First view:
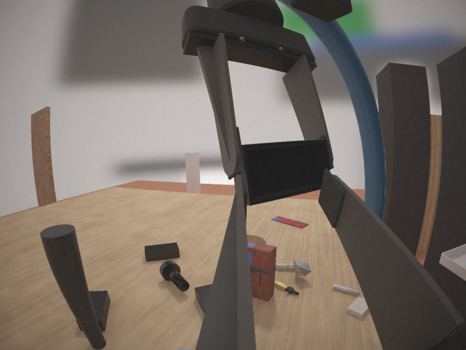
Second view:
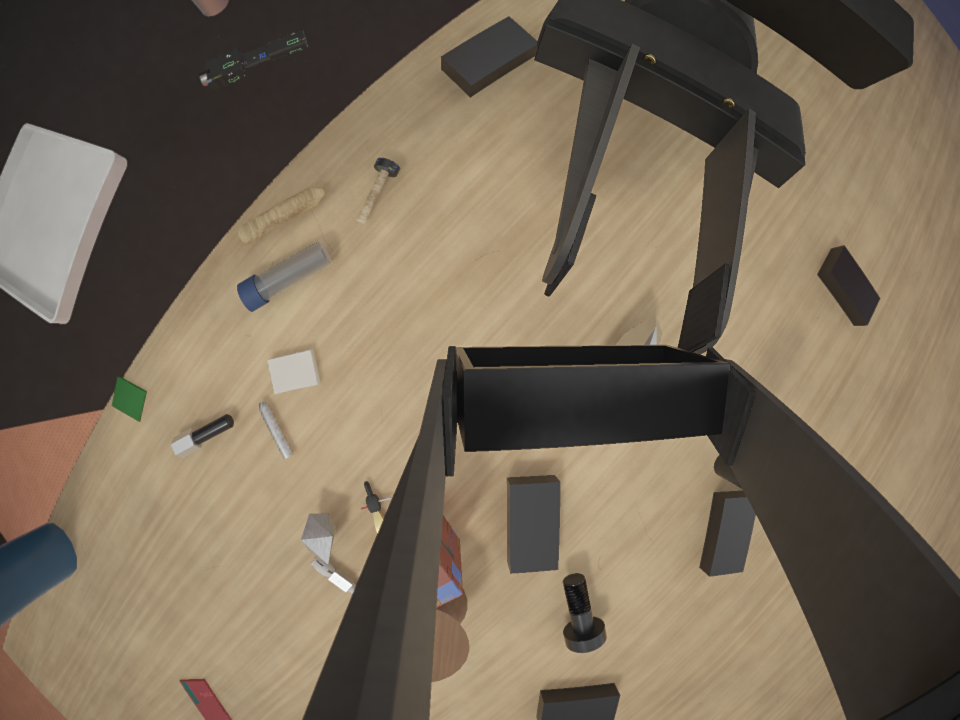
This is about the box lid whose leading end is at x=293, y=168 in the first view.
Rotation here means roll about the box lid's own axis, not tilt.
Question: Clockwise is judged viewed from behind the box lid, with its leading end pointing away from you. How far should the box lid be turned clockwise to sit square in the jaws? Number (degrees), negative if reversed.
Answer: -6
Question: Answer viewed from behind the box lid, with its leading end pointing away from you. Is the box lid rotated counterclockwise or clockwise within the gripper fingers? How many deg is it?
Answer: 6 deg clockwise
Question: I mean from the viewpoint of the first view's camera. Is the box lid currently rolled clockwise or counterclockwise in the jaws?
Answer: Counterclockwise
